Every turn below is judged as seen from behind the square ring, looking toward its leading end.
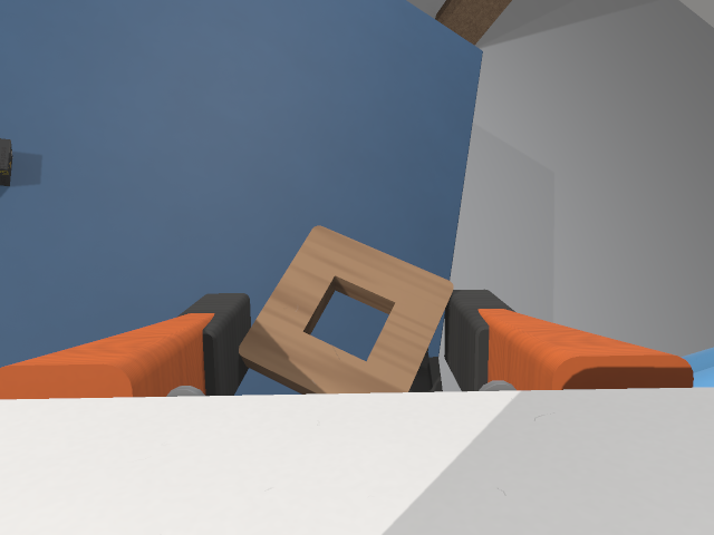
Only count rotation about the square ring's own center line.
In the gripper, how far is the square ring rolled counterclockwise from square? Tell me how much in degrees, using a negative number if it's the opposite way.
-27
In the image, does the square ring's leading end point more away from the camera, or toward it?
Away
